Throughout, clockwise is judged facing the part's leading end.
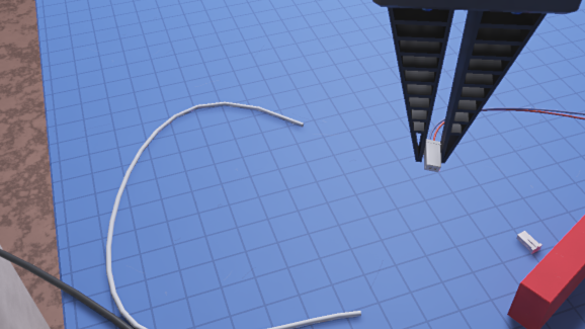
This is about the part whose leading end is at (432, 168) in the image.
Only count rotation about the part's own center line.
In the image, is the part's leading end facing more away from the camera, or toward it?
toward
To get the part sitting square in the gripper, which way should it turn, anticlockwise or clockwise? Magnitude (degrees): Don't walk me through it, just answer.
anticlockwise, 12 degrees
